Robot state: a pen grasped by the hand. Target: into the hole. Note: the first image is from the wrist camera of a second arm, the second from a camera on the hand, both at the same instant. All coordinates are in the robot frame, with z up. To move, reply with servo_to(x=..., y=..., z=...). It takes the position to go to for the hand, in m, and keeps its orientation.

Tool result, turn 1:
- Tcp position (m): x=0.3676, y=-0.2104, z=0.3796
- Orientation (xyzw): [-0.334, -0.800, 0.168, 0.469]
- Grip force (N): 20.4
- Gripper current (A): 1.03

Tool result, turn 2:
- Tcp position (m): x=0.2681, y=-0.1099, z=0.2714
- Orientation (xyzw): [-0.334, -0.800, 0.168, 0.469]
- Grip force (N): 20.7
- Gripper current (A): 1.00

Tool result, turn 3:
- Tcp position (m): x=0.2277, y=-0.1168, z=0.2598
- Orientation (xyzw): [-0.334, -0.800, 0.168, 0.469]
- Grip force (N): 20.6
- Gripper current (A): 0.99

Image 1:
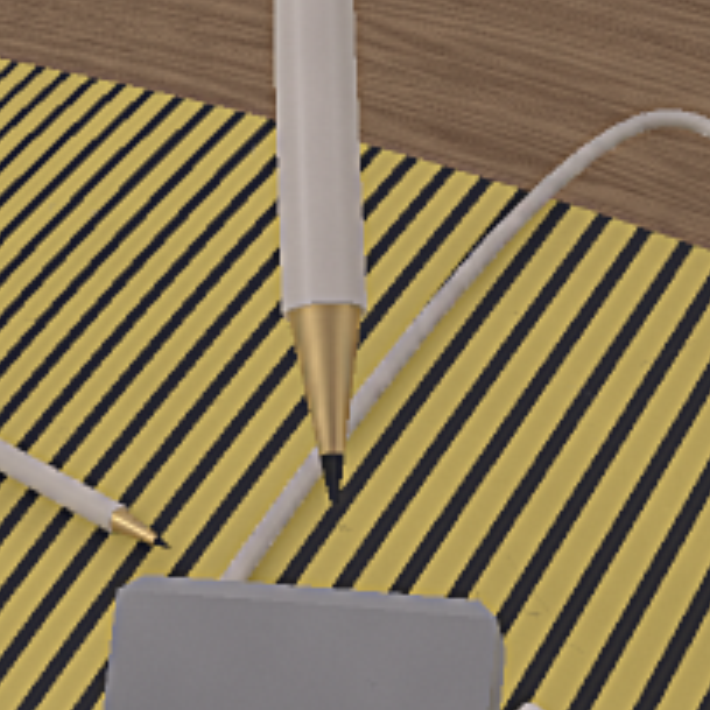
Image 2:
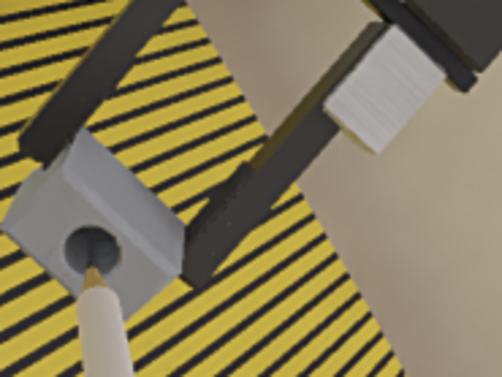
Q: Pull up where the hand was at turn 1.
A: x=0.3676, y=-0.2104, z=0.3796
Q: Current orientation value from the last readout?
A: [-0.334, -0.800, 0.168, 0.469]
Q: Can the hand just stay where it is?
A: servo_to(x=0.2277, y=-0.1168, z=0.2598)
